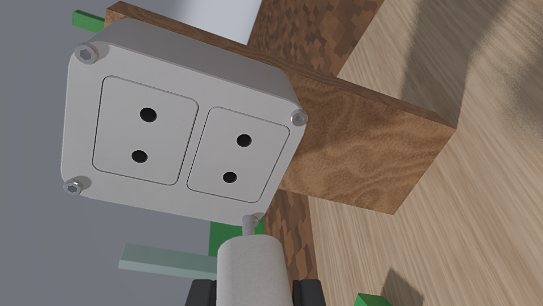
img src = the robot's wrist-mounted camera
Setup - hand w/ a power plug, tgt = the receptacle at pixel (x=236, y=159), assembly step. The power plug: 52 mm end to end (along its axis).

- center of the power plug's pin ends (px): [248, 235]
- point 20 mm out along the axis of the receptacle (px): [238, 190]
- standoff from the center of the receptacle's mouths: 2.05 cm
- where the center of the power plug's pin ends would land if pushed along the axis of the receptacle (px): [245, 201]
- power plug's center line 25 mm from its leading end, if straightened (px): [252, 290]
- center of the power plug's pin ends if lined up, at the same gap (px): [238, 191]
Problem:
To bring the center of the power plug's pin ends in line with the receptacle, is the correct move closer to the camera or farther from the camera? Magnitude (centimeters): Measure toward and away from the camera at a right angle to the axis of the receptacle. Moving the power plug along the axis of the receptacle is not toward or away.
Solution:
closer, 2.29 cm
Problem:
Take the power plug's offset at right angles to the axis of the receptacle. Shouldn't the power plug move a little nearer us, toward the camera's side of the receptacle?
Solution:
Yes
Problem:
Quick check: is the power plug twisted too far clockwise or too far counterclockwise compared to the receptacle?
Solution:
counterclockwise
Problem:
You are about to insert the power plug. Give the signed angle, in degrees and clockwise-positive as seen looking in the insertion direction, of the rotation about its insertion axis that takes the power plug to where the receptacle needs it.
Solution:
+21°
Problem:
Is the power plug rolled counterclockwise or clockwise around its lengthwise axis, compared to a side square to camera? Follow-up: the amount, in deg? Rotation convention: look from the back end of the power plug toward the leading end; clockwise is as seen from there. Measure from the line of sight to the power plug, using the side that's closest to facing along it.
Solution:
clockwise, 1 degree
